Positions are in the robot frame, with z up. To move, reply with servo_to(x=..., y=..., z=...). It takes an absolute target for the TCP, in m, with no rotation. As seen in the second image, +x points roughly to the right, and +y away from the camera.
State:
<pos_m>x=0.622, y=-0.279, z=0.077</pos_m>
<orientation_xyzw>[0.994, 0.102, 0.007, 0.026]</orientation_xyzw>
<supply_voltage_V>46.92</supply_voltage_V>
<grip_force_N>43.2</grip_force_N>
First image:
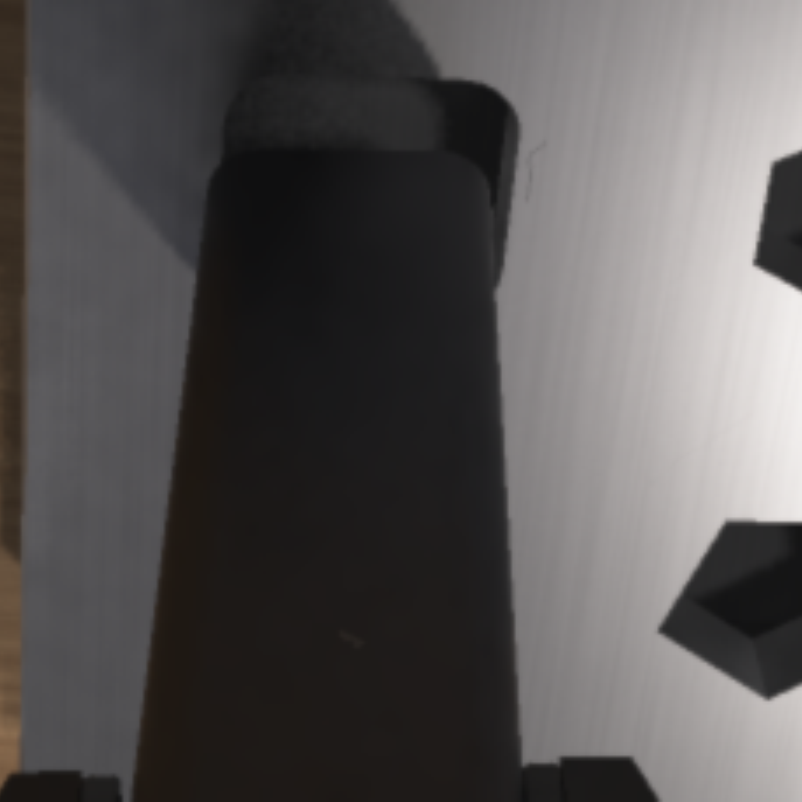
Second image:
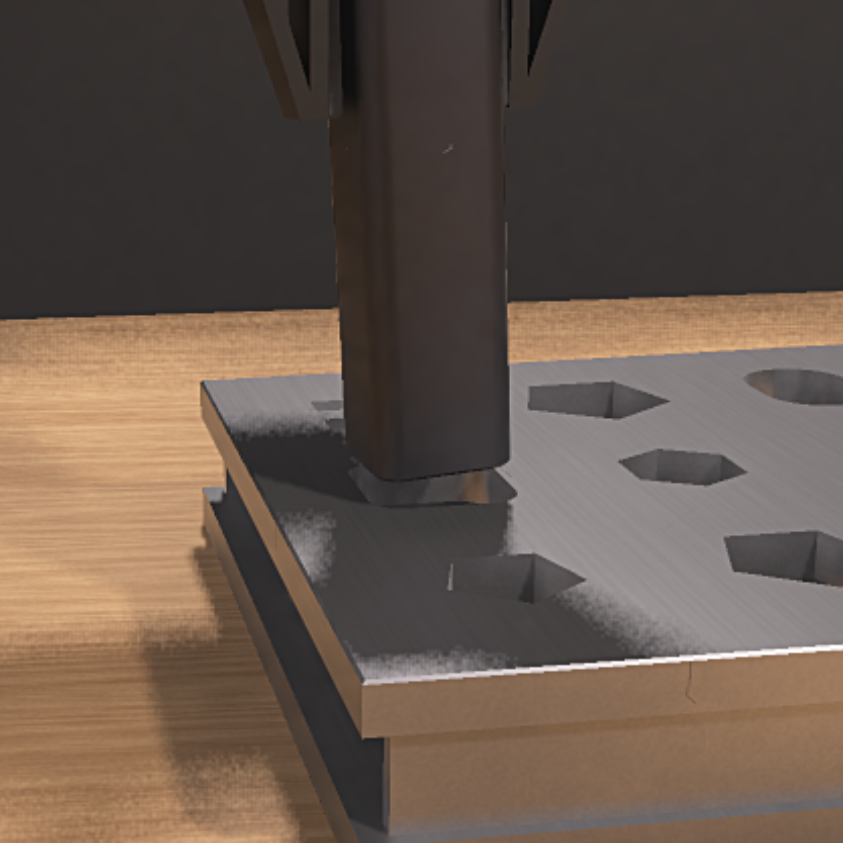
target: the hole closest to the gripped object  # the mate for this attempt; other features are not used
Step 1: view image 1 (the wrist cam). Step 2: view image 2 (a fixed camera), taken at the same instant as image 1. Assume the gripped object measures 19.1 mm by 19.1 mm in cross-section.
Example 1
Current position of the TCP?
x=0.622, y=-0.279, z=0.077

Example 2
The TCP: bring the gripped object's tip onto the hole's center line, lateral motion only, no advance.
servo_to(x=0.623, y=-0.277, z=0.077)

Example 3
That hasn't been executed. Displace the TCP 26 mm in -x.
servo_to(x=0.596, y=-0.279, z=0.077)
